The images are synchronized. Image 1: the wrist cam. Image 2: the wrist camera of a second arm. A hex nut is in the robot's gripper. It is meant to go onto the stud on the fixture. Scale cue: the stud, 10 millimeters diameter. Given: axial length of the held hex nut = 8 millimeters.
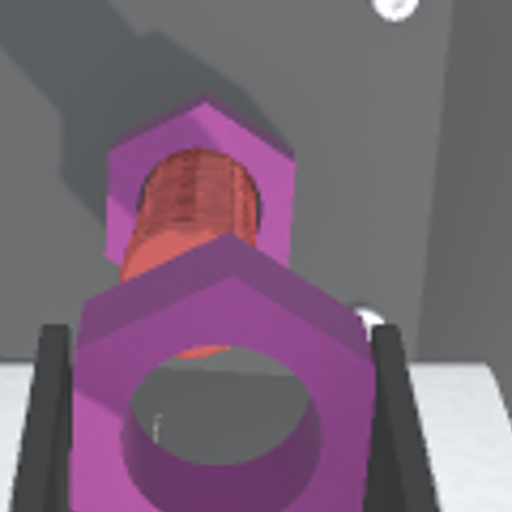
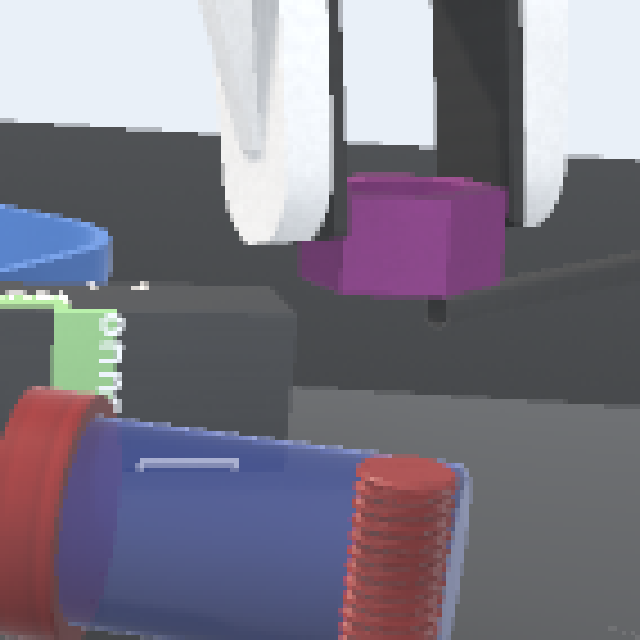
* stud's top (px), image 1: (187, 292)
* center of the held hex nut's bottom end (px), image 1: (219, 381)
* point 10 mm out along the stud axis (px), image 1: (182, 330)
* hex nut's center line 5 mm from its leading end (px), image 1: (220, 414)
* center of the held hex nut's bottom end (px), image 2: (399, 282)
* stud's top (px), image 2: (407, 469)
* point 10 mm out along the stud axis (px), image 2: (419, 366)
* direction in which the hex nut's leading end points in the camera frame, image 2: [0.00, 0.93, 0.38]
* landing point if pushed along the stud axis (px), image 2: (379, 468)
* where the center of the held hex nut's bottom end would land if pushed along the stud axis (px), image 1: (223, 306)
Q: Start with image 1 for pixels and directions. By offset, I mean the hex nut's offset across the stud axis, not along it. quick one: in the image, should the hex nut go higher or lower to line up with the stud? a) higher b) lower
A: a
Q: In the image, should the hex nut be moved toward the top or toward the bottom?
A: Top
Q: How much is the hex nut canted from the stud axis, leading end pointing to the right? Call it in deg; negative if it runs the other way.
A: -2
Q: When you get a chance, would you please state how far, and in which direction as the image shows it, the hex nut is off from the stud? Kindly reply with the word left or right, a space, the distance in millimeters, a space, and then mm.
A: right 2.5 mm
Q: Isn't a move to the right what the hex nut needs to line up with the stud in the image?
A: No
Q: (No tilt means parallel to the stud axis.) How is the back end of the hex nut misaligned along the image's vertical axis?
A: Tilted down
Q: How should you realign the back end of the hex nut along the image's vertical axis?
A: Tilt it up
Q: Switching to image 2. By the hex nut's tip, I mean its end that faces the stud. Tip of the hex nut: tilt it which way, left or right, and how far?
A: 4° to the left
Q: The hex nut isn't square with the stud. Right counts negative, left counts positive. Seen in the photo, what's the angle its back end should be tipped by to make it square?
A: -4°
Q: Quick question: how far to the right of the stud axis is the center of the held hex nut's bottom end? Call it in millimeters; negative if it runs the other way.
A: -2.6
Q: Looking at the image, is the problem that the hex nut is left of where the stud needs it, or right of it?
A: It's left of it.
